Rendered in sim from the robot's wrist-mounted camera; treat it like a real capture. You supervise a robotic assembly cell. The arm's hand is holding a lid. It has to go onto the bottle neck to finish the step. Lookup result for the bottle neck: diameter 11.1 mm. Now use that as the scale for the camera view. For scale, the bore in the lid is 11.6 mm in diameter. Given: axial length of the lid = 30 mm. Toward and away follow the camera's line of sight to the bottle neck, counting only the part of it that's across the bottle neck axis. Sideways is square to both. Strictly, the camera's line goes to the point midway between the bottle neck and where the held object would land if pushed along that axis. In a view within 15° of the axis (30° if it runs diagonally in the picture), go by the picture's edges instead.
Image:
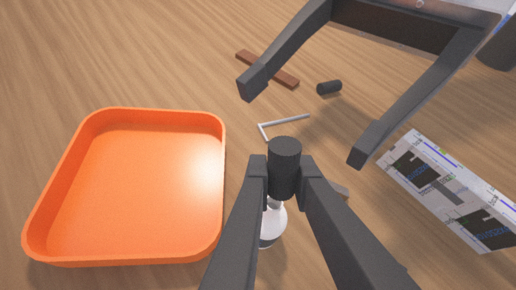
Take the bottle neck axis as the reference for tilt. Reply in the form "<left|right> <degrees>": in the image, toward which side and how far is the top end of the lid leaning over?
left 13
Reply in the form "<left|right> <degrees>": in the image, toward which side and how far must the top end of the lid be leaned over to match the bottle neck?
right 13
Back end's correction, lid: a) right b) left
a
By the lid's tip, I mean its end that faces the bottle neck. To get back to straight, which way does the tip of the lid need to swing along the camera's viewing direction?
Away from the camera
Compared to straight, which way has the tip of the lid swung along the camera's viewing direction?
Toward the camera
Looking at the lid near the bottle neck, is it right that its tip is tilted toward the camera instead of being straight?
Yes
